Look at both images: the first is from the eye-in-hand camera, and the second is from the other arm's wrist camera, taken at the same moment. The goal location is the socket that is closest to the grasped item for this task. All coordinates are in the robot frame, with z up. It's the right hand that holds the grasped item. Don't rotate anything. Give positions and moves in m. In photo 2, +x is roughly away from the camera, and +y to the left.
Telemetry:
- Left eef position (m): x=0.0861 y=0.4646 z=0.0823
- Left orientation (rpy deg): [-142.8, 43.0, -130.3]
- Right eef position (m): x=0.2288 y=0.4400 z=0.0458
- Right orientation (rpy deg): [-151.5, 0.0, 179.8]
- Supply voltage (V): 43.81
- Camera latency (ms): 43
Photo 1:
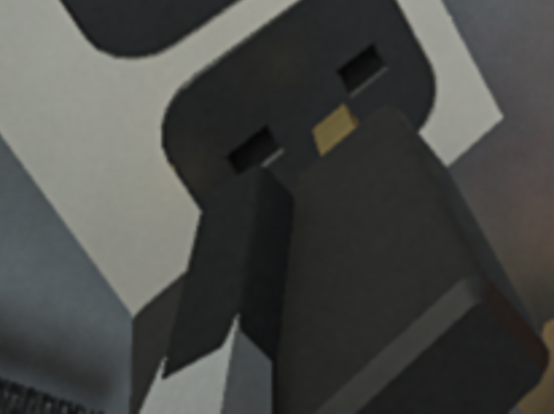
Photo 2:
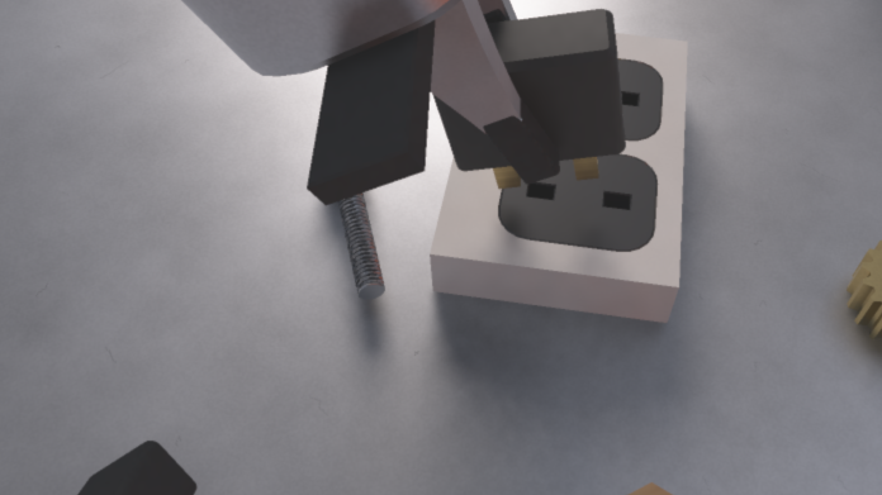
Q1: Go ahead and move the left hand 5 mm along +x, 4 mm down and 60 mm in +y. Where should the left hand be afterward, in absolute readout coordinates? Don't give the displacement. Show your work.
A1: Now at x=0.0861 y=0.4646 z=0.0823
Move by x=0.0050 y=0.0600 z=-0.0040
x: 0.0861 + 0.0050 = 0.0911
y: 0.4646 + 0.0600 = 0.5246
z: 0.0823 - 0.0040 = 0.0783
Final answer: x=0.0911 y=0.5246 z=0.0783
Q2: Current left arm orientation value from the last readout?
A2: [-142.8, 43.0, -130.3]
